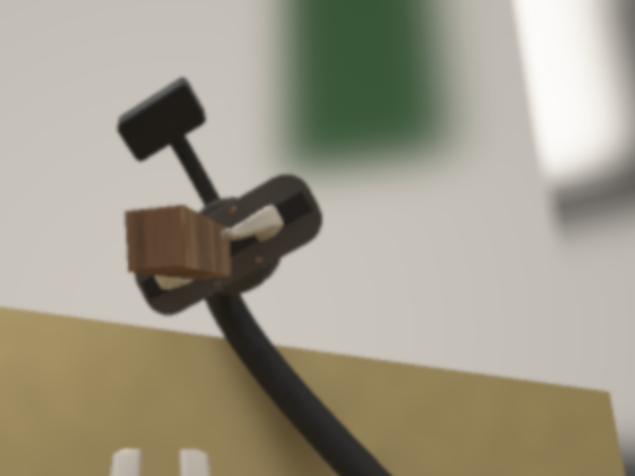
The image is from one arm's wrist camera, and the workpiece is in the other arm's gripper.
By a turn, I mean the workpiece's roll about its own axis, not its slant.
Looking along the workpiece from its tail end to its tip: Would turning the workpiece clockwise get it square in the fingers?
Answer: yes

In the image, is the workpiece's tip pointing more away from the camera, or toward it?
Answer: toward

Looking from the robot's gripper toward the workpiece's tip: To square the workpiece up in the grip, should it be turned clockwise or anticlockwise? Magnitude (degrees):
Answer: 24.3 degrees clockwise

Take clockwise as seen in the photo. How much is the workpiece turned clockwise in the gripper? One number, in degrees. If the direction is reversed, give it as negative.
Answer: +24.3
